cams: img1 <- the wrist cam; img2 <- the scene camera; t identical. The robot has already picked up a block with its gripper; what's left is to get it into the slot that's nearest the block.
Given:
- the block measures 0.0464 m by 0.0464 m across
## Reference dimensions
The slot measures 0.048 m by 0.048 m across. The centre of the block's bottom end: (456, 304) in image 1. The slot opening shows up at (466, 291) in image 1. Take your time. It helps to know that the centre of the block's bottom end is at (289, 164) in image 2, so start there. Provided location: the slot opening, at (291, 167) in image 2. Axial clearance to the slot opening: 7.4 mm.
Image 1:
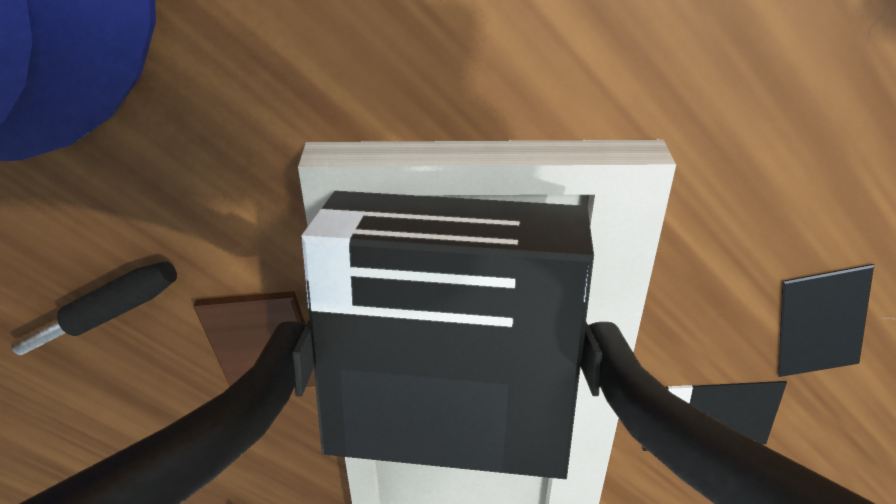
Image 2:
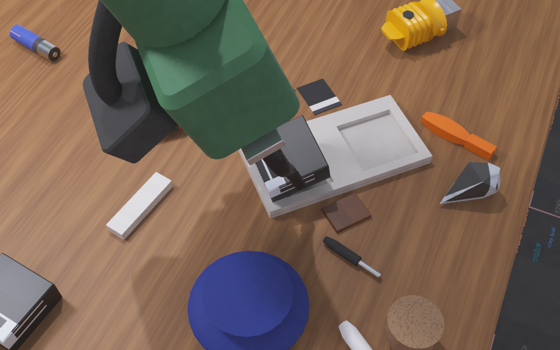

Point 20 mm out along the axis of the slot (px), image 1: (468, 361)

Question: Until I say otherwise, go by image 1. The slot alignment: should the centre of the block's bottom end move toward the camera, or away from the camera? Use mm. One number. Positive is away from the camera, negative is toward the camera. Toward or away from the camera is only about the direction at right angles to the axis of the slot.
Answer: +3

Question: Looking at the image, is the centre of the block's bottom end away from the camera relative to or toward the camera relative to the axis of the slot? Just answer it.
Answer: Toward
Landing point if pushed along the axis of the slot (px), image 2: (289, 170)
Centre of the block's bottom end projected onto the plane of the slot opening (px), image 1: (456, 280)

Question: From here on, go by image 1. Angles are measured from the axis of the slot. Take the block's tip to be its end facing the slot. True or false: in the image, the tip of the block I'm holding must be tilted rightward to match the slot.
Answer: False

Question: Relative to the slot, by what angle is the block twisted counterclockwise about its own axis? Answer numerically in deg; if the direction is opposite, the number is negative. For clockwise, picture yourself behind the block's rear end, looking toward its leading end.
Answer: 0
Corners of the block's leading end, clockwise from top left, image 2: (251, 152), (305, 129), (329, 177), (273, 201)

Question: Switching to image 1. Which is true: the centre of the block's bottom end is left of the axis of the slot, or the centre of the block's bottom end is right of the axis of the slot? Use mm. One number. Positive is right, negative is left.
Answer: -2

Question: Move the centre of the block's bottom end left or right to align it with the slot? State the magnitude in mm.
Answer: 2 mm right

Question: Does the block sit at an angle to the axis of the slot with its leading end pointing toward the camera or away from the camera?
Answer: Away

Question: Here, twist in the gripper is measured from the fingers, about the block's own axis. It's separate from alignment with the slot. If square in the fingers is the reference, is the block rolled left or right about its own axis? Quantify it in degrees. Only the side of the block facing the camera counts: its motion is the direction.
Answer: 1° right
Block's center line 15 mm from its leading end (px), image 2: (287, 155)
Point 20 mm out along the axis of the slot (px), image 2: (292, 151)
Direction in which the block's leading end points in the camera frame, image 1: [0.13, -0.45, 0.89]
